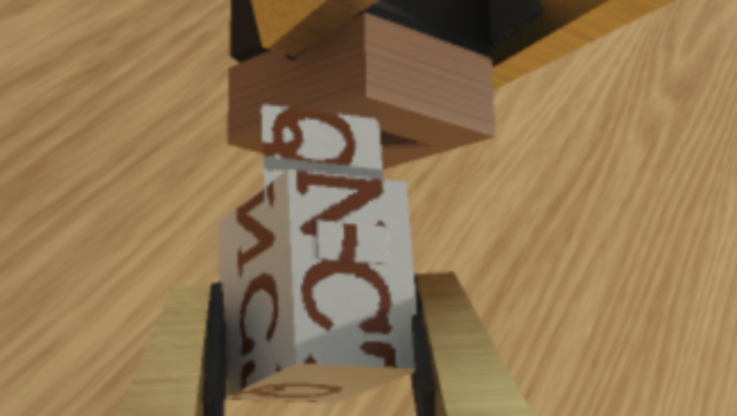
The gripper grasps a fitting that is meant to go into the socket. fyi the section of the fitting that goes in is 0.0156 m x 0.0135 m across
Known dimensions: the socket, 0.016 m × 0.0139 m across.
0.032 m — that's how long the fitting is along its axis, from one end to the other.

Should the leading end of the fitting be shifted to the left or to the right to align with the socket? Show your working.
Leading end at (305, 124), socket at (360, 140)
Gap along the axis ≈ 3.0 mm
Pushed straight in, it lands at (305, 101)
Its miss has a component of 54.7 px to the left
Scale that way ≈ 7.8 px/mm
Offset = 54.7 / 7.8 = 7.0 mm
=> right
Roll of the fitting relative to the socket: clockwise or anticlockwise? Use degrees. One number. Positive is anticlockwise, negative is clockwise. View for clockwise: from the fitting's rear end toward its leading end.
17
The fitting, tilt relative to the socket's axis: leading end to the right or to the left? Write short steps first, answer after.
Leading end at (305, 124)
30 mm back along its center line: (317, 370)
If it were straight, that would be at (304, 373)
The difference has a component of 13.3 px to the right
At about 8.76 px/mm, that's 13.3 / 8.76 = 1.5 mm
Its rear end leans asin(1.5 / 30) = 3° that way, so its leading end points to the left
=> left
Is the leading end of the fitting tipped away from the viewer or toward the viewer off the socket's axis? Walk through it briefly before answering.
If it were straight, the fitting would be seen about 72° from end-on
It's seen about 69° from end-on
Its rear end leans 72 - 69 = 3° toward the viewer, so its leading end points away from the viewer
=> away
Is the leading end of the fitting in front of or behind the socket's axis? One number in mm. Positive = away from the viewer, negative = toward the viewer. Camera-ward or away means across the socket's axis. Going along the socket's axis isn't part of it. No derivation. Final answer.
-16.3
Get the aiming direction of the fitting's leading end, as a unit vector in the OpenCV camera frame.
[-0.05, -0.91, 0.40]
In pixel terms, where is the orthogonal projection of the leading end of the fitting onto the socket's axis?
(360, 162)
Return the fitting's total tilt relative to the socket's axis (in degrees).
4
